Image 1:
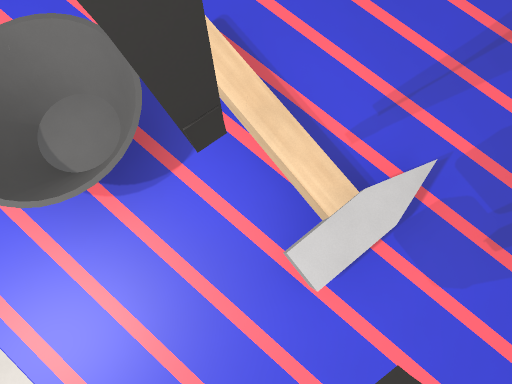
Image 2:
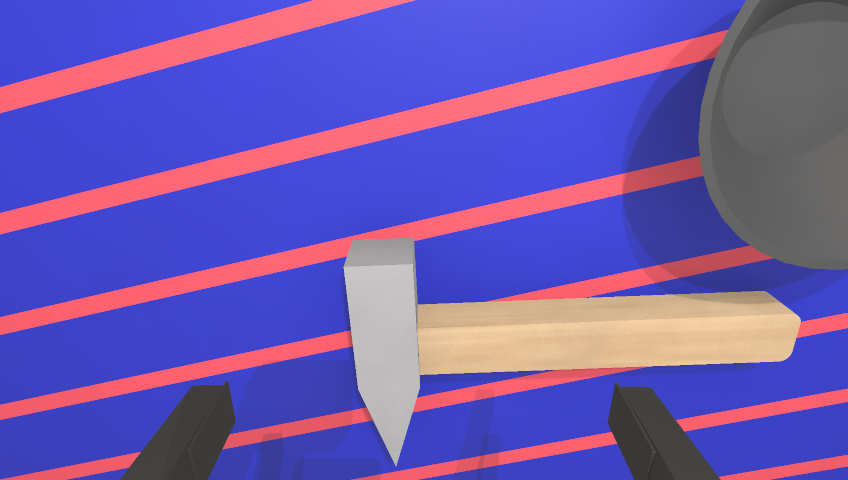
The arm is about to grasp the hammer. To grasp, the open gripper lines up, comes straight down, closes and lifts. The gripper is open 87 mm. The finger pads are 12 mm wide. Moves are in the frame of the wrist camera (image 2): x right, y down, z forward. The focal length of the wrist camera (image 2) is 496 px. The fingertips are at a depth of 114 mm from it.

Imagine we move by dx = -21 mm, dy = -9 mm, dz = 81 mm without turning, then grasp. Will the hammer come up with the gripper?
No

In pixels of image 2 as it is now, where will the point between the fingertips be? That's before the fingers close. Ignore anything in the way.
[370, 311]
